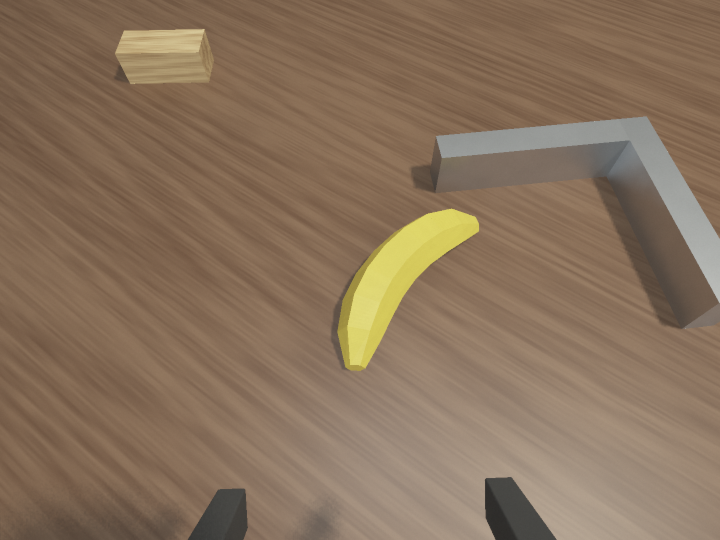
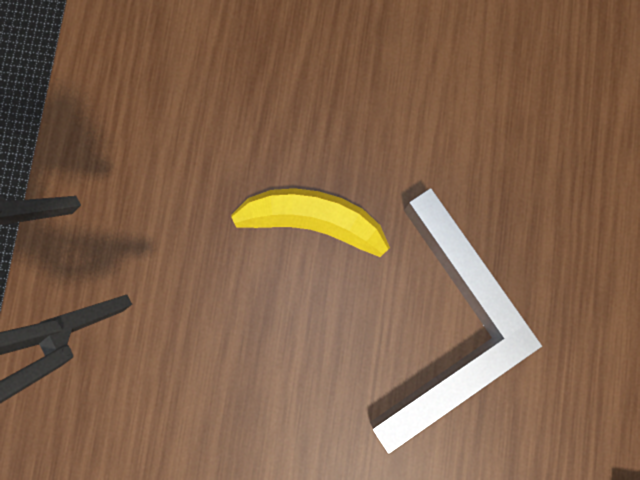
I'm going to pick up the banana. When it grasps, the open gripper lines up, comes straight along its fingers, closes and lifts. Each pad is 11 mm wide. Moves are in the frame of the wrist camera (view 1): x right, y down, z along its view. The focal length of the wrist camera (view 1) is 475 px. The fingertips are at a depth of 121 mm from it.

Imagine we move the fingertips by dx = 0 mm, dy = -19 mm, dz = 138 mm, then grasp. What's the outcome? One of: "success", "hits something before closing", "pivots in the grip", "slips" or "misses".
slips

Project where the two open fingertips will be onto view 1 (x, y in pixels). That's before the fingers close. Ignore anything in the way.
[306, 346] and [418, 342]
